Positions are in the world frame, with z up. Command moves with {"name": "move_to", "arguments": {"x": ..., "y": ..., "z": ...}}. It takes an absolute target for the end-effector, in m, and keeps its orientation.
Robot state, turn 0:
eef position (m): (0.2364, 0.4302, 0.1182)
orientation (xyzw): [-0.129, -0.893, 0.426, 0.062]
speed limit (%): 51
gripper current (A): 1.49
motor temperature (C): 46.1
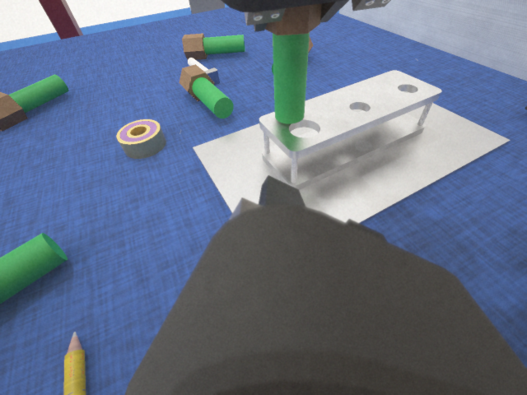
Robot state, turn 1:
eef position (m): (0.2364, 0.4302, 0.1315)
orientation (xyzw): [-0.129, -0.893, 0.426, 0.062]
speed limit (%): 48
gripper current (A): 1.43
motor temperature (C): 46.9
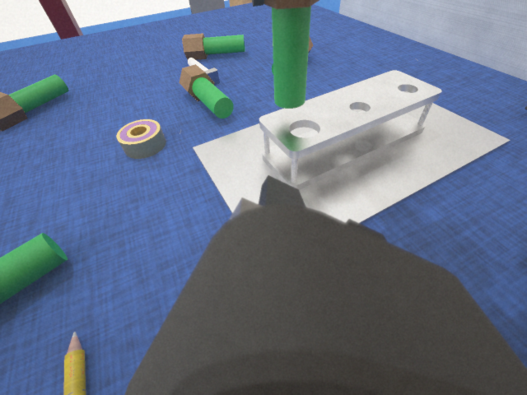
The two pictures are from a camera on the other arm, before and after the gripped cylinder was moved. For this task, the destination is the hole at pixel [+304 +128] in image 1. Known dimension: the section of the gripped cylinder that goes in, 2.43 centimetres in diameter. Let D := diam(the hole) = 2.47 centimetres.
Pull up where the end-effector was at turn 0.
(0.2364, 0.4302, 0.1182)
